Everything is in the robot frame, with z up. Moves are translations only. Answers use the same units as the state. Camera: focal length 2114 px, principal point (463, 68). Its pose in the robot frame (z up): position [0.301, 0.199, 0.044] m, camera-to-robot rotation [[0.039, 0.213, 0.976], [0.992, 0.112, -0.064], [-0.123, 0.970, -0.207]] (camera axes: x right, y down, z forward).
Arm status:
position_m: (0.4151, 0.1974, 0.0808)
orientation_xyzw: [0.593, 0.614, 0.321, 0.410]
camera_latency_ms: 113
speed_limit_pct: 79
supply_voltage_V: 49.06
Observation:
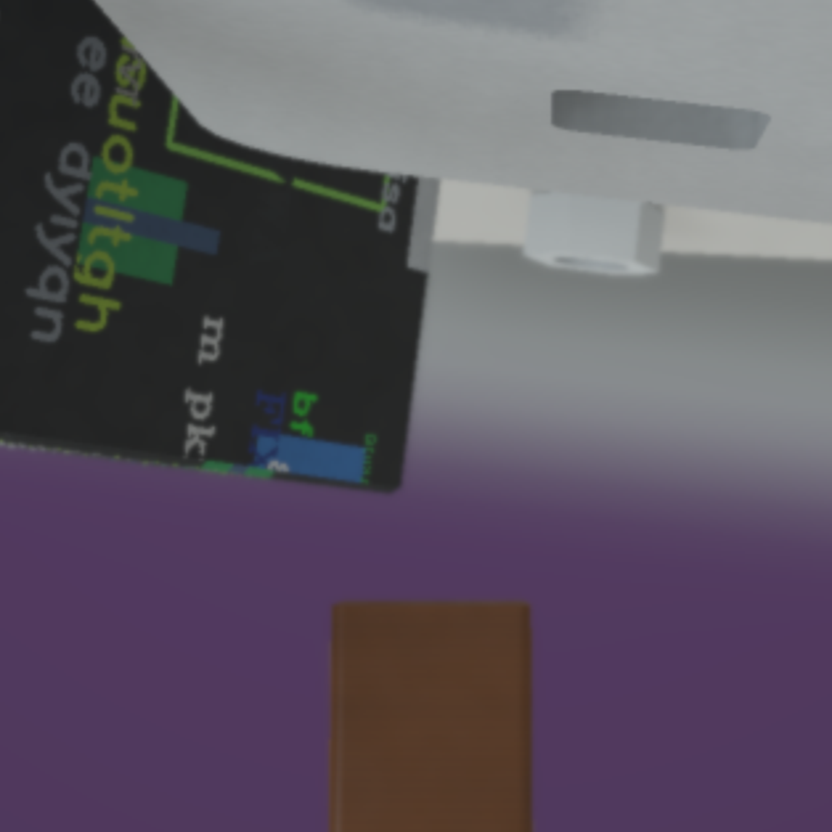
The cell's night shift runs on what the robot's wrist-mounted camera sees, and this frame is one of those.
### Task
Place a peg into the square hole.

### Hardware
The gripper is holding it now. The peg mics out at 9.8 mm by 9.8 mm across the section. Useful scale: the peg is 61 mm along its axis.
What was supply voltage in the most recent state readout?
49.06 V

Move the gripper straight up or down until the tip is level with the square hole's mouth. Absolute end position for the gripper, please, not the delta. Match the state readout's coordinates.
(0.4151, 0.1974, 0.0551)

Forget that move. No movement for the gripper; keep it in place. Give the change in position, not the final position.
(0.0000, 0.0000, 0.0000)
